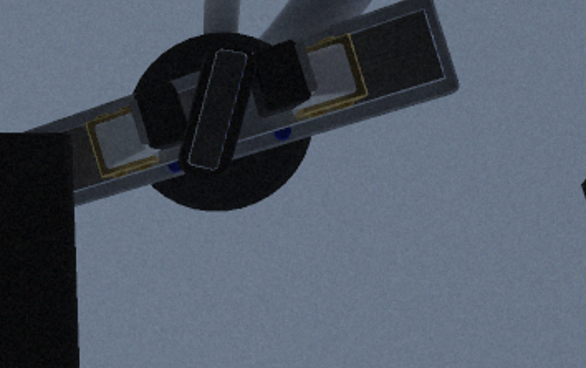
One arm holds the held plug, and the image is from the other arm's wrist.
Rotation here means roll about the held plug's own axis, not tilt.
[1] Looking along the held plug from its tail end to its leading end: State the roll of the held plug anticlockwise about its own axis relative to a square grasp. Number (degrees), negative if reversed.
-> 30.7
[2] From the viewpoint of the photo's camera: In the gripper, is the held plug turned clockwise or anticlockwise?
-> Clockwise
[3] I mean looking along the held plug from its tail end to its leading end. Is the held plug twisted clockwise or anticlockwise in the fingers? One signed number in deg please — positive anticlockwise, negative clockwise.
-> 30.7
